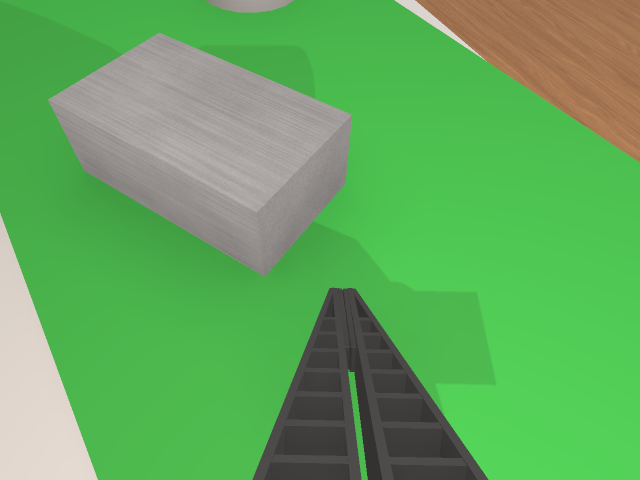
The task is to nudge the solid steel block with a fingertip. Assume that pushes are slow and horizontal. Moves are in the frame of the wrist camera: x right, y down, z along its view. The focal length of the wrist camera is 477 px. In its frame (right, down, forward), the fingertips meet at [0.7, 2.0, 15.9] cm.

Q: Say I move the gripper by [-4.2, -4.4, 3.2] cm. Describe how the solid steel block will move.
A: It slides along with almost no turn.
